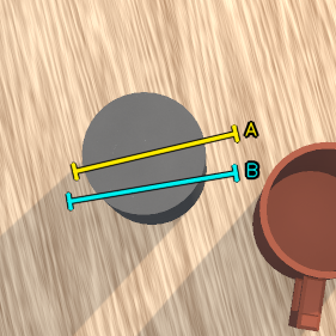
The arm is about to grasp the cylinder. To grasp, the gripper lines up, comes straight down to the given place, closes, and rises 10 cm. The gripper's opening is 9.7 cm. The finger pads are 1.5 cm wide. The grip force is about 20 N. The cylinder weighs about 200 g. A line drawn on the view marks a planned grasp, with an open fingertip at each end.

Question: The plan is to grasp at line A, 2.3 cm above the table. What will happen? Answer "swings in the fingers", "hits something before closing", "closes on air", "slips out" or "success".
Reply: success
